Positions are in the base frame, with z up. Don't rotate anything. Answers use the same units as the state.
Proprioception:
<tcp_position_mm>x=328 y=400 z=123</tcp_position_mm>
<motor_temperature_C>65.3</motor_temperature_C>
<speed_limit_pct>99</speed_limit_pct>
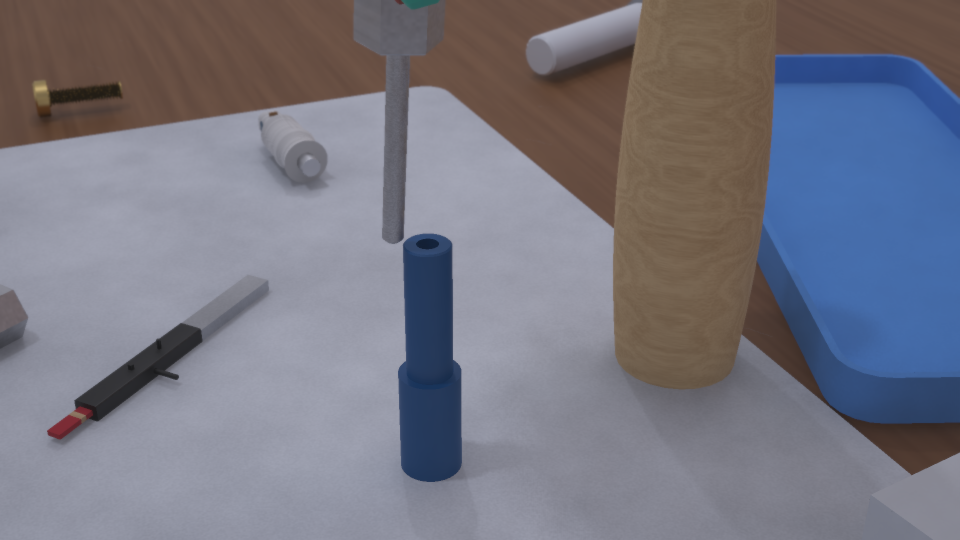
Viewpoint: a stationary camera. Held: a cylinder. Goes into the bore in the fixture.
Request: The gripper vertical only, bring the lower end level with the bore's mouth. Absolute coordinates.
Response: x=328 y=400 z=121
